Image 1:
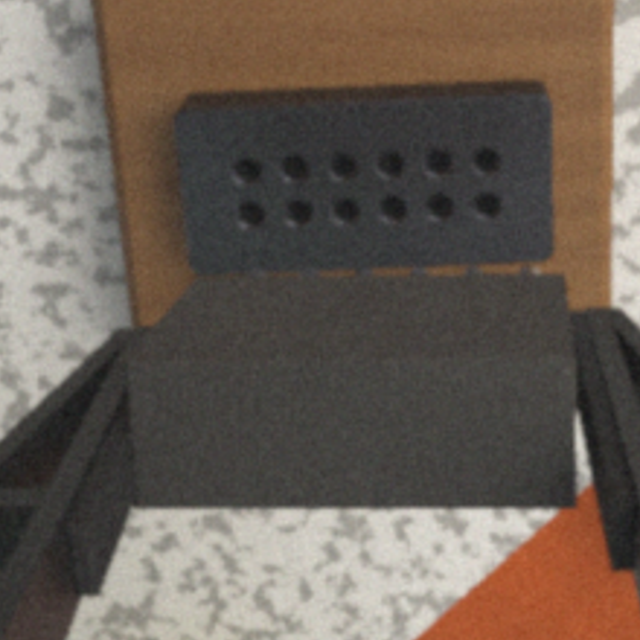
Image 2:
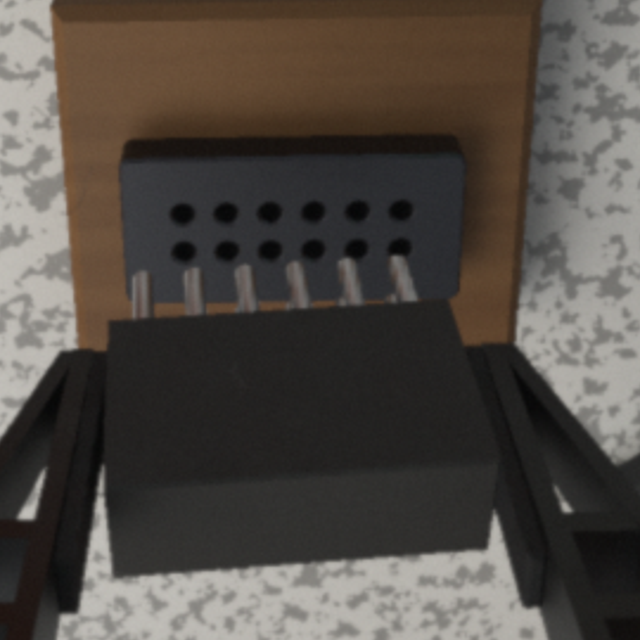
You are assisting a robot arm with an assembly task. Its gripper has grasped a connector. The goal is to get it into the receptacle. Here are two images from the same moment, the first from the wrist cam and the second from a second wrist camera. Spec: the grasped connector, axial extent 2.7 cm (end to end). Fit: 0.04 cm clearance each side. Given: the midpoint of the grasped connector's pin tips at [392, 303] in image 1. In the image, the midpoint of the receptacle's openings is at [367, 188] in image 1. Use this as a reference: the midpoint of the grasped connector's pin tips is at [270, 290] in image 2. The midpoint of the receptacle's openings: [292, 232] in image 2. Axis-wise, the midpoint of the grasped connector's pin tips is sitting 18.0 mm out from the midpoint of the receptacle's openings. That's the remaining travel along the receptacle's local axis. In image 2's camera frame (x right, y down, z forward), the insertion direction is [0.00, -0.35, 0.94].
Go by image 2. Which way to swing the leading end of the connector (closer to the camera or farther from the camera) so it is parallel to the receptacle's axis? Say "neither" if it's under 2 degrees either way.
Farther

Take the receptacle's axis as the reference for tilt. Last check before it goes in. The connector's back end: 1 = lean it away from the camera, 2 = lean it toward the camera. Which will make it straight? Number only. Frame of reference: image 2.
2

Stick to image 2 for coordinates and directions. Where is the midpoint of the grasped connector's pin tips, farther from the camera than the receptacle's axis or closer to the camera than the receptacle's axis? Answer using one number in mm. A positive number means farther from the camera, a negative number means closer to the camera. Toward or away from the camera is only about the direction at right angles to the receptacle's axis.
-4.3

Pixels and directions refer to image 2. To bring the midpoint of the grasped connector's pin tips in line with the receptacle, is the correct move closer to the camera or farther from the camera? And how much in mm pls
Farther, 4.3 mm

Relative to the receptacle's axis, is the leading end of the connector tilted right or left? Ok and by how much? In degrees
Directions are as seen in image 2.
Left, 4 degrees

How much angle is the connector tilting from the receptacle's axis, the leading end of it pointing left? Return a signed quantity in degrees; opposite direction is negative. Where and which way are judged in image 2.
+4

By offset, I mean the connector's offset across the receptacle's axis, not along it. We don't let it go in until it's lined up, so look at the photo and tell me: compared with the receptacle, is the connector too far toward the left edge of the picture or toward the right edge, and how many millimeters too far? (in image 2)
Toward the left edge, 2.8 mm

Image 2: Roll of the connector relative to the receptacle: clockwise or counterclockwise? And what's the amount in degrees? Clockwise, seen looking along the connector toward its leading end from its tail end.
0 degrees
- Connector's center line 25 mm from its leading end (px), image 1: [354, 423]
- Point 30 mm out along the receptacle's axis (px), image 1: [349, 332]
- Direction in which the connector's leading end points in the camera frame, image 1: [0.05, -0.13, 0.99]
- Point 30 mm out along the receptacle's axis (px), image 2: [306, 401]
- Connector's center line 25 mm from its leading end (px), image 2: [300, 501]
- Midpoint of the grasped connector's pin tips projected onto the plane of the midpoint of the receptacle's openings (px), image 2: [266, 201]
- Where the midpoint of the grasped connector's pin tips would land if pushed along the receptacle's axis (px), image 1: [397, 222]

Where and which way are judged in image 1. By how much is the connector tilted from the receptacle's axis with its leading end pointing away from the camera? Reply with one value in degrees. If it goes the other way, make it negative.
+8
